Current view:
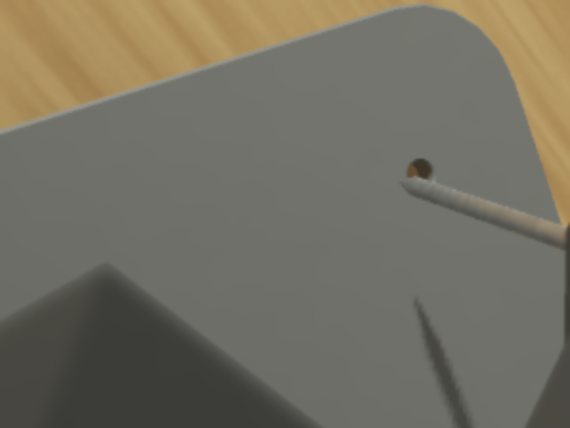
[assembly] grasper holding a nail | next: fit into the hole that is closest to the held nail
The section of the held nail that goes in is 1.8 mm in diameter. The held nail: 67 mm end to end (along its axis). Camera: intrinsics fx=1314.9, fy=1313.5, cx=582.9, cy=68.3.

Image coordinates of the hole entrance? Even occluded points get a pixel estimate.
x=421, y=175
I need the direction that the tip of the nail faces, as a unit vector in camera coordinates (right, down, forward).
[-0.60, -0.10, 0.79]
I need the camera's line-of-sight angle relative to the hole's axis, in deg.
32°
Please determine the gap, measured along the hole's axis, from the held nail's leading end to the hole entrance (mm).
7 mm
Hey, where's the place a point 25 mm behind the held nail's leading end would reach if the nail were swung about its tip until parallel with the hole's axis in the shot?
x=557, y=158
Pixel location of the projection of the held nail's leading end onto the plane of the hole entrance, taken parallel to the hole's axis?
x=365, y=186
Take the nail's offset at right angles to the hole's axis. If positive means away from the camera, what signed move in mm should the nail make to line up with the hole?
+7 mm
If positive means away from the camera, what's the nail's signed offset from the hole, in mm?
-7 mm
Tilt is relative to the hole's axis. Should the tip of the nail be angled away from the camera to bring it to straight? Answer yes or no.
no
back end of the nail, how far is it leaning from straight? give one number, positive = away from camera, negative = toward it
-3°
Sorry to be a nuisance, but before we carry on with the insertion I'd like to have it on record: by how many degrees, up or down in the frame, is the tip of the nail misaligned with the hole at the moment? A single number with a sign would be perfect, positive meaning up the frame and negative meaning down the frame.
+14°
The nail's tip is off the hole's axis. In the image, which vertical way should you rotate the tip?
Down
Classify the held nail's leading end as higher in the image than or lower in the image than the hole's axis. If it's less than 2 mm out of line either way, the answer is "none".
none
